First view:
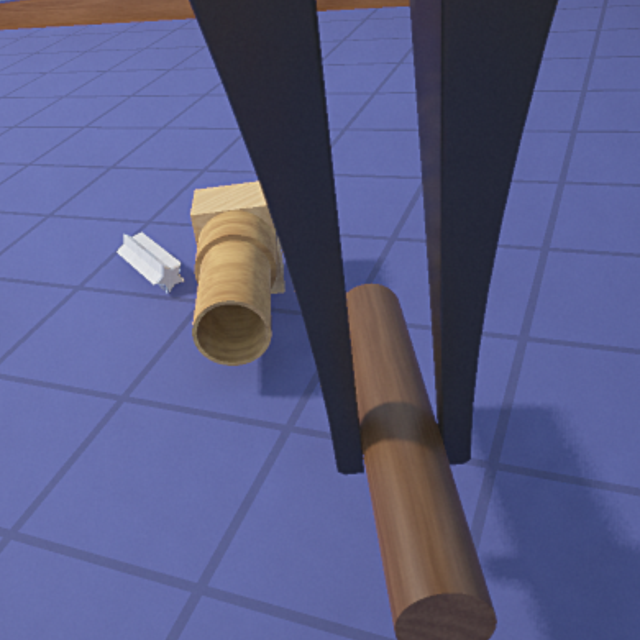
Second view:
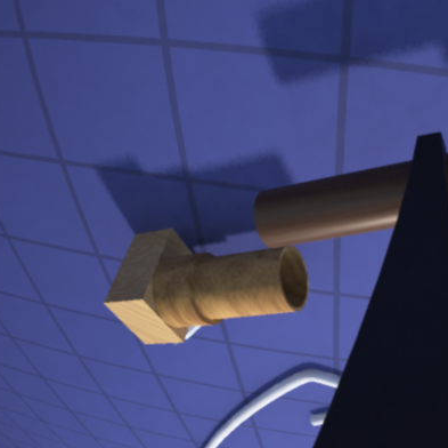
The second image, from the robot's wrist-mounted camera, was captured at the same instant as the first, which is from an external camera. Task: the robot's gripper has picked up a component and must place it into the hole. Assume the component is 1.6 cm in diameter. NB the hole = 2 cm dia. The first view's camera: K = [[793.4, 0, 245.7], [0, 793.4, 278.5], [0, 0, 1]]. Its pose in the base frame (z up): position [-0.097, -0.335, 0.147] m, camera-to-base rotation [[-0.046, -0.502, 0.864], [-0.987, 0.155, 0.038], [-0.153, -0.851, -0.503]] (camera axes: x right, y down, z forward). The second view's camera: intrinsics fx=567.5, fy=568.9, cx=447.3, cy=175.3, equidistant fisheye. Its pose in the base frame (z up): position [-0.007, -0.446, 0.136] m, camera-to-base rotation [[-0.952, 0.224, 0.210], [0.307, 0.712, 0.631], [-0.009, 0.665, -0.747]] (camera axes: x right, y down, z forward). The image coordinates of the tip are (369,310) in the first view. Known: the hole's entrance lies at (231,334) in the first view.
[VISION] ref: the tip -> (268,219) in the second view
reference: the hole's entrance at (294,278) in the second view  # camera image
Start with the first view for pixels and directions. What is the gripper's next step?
Shift the component 37.3 mm to the left and 13.6 mm away from the viewer. Then guide it straight in.
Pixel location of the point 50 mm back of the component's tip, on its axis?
(401,442)
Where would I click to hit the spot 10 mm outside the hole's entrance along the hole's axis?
(230,355)
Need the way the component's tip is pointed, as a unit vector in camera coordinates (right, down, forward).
[0.00, -0.50, 0.86]
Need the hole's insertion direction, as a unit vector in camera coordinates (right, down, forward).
[0.02, -0.51, 0.86]
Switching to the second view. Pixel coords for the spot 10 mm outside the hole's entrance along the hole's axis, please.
(320,274)
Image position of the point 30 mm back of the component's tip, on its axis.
(369,200)
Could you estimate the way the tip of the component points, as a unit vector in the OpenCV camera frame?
[-0.97, 0.18, 0.18]
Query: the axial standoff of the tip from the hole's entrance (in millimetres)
12.6 mm
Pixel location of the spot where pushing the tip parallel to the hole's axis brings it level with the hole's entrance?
(230,225)
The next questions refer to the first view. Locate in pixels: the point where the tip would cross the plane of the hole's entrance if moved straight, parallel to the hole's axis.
(363,284)
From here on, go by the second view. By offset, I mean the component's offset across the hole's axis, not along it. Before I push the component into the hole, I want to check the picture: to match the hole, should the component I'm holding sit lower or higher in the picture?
lower
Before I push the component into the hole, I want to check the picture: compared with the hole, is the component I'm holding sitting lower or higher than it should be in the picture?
higher
